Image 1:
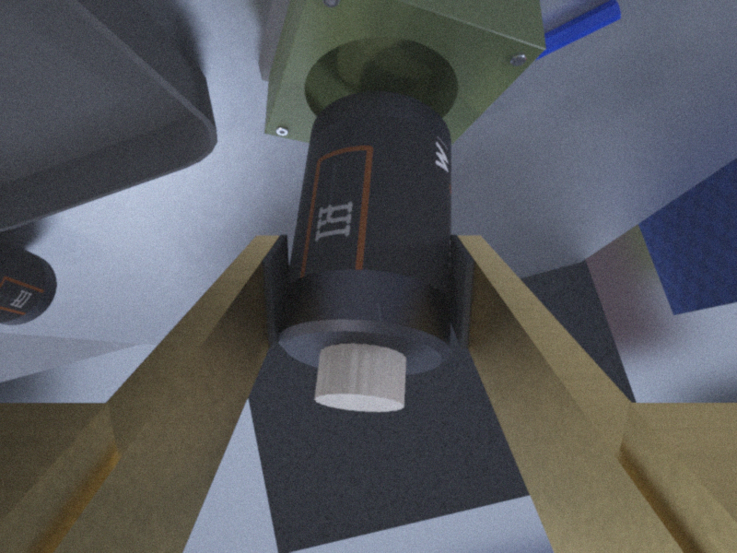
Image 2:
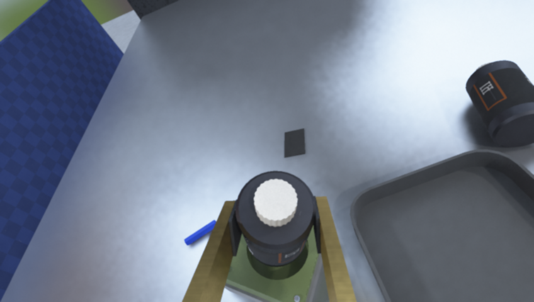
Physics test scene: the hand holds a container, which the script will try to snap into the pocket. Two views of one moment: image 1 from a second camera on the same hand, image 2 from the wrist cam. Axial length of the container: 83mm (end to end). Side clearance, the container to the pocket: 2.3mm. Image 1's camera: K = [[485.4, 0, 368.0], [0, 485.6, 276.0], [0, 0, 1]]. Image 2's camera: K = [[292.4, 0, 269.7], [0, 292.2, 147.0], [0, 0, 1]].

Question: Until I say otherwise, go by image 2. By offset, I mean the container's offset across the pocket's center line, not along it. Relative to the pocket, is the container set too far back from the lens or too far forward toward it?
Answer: Too far back from the lens, 3.6 mm.

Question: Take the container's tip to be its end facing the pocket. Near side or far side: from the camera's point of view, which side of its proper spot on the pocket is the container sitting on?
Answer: Far side

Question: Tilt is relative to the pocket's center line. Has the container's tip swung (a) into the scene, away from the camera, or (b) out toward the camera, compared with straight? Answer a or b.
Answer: a

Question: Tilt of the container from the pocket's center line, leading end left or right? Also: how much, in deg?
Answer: left, 3 degrees

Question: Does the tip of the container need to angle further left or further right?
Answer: Further right
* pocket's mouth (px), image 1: (380, 95)
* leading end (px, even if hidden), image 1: (380, 139)
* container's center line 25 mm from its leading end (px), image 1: (375, 205)
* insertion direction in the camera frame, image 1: [0.00, -0.95, 0.31]
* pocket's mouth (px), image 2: (277, 246)
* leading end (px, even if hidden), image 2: (275, 235)
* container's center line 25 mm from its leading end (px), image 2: (275, 227)
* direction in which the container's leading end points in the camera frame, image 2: [0.02, 0.49, 0.87]
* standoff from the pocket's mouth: 13.9 mm
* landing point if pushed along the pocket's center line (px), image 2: (277, 242)
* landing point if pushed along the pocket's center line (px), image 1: (380, 103)
